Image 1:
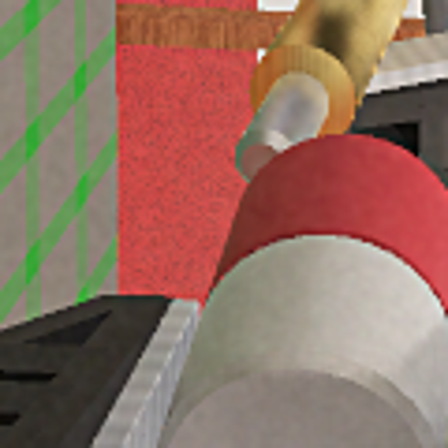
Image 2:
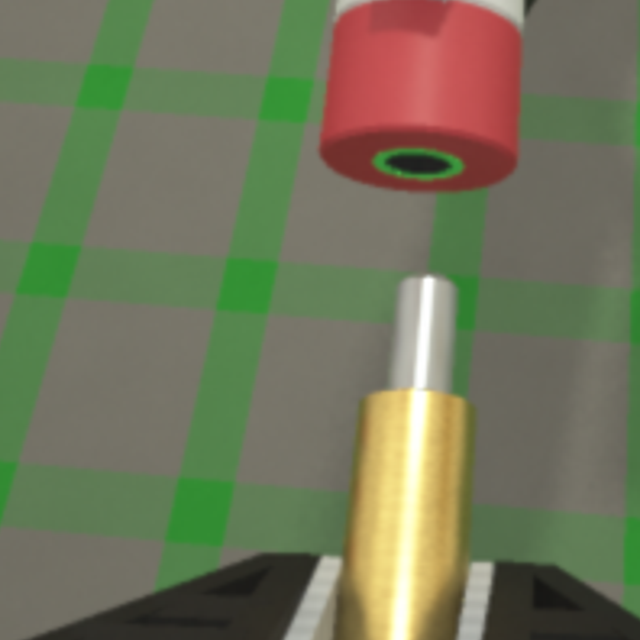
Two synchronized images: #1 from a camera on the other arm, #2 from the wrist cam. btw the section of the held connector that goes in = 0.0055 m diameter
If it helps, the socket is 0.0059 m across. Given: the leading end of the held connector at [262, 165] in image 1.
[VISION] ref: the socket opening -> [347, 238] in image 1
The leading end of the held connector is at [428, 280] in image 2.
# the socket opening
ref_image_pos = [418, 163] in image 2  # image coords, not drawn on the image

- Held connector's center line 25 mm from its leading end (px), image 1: [342, 25]
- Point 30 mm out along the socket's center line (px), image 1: [384, 48]
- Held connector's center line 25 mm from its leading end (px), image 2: [402, 598]
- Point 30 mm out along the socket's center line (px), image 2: [387, 554]
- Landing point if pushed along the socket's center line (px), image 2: [434, 191]
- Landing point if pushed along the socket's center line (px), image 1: [243, 226]
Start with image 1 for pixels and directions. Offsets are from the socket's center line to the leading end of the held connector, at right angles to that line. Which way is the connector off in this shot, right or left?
It's off to the left.
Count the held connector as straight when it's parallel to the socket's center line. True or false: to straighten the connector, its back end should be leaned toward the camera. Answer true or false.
false
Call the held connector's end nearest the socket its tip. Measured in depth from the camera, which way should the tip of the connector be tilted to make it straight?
Toward the camera
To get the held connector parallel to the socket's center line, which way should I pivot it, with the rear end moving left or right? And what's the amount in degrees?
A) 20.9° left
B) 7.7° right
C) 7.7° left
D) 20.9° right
C
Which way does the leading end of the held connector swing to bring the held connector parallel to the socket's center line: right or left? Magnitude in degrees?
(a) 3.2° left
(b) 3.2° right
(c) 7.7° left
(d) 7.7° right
d
